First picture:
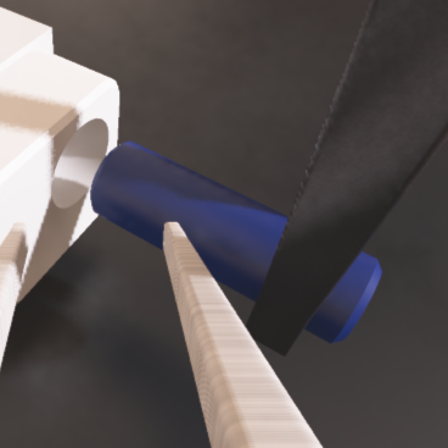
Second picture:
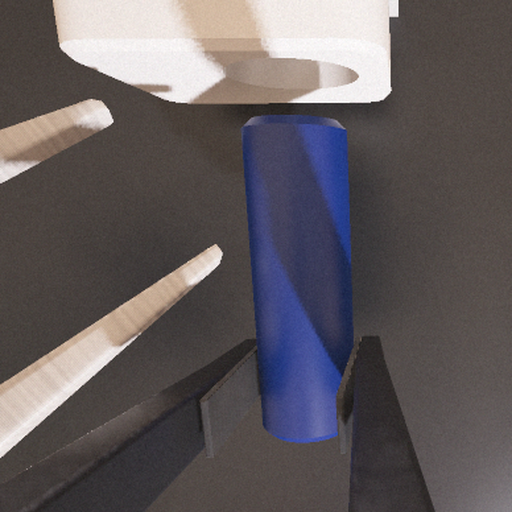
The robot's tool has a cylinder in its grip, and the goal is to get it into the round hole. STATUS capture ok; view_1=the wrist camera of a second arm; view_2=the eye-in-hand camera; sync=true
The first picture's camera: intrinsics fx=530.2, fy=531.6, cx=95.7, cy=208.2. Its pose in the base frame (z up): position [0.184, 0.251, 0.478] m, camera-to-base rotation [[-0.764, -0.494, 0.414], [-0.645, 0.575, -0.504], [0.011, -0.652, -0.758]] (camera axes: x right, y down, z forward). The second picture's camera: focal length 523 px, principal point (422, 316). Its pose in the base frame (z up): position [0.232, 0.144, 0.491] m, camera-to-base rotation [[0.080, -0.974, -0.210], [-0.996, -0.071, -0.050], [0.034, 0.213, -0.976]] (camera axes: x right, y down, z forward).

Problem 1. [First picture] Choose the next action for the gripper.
It's lined up and straight, so slide it straight in.
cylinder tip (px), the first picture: (109, 175)
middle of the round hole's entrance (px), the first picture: (81, 164)
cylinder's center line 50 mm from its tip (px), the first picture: (278, 262)
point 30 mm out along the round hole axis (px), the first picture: (173, 210)
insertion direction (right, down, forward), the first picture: [-0.82, -0.44, 0.37]
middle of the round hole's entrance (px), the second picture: (292, 75)
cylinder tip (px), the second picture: (294, 121)
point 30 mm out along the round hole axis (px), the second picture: (301, 218)
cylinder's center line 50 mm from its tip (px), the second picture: (306, 345)
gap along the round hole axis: 9.4 mm
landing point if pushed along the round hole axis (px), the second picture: (291, 74)
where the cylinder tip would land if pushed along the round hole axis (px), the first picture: (81, 161)
